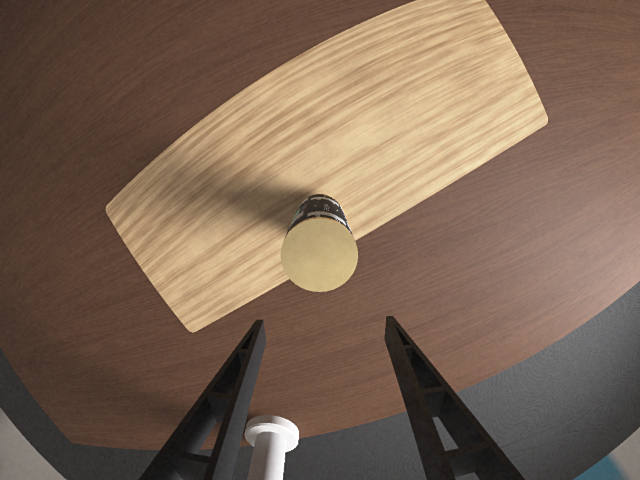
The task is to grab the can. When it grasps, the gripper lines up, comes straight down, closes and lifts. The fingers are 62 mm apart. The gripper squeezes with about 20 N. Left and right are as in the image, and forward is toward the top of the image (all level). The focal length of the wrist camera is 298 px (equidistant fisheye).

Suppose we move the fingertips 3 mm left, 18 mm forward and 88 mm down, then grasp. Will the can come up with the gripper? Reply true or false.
true

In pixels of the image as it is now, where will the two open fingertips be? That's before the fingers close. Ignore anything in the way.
(279, 246) and (360, 244)
